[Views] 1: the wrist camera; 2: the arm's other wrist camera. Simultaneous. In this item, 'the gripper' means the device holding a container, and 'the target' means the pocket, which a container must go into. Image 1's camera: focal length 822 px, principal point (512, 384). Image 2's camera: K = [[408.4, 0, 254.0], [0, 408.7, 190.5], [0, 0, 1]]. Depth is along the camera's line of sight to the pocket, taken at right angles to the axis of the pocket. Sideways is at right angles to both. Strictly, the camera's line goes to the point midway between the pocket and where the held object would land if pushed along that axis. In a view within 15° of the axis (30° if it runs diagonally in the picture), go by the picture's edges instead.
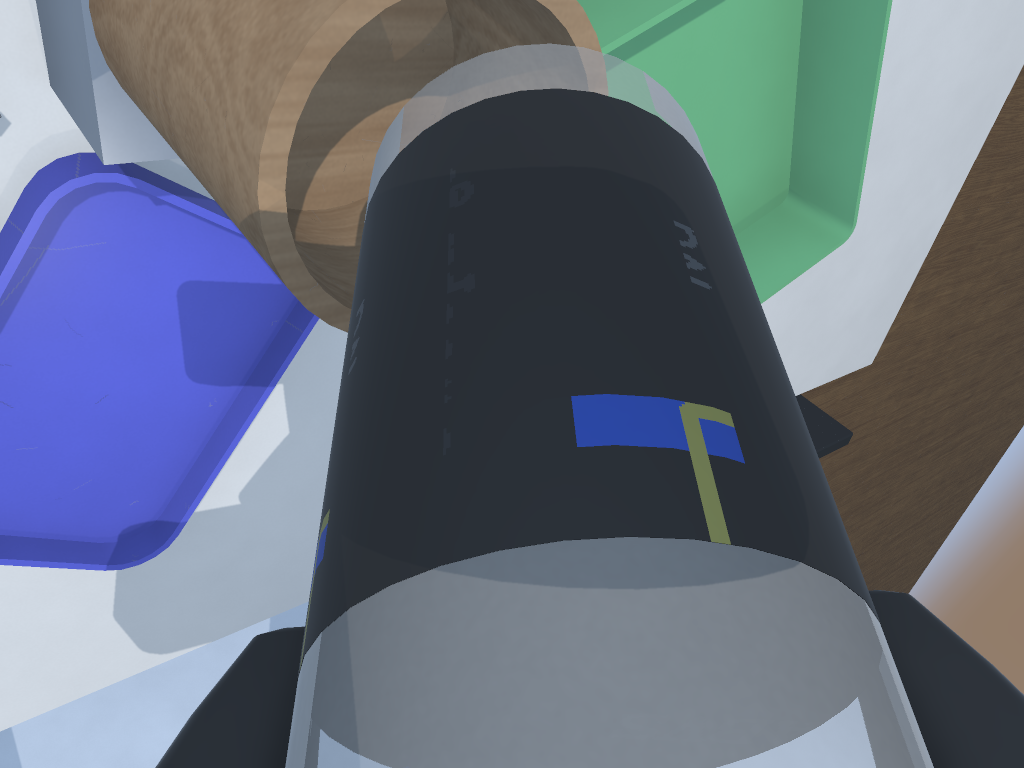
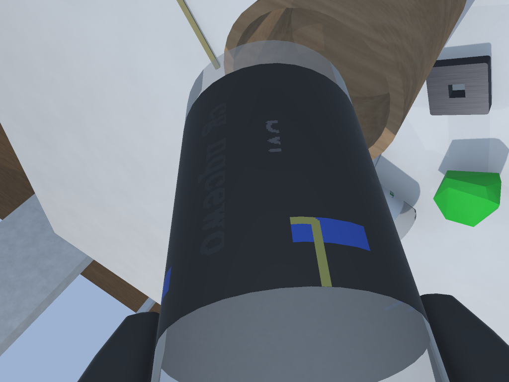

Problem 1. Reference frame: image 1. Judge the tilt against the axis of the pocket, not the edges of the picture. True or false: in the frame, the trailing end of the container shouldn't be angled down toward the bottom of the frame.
True
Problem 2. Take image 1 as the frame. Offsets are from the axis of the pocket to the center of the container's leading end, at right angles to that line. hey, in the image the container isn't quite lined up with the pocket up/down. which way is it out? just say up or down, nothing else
up
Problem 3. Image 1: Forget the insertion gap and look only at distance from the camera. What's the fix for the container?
Move it toward the camera.
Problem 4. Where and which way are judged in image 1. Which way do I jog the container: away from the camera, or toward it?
toward
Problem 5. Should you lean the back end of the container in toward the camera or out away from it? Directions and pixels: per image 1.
away
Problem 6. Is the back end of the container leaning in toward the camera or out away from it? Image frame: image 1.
toward
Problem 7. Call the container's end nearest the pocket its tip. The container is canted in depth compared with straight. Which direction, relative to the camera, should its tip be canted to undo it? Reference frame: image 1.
Toward the camera
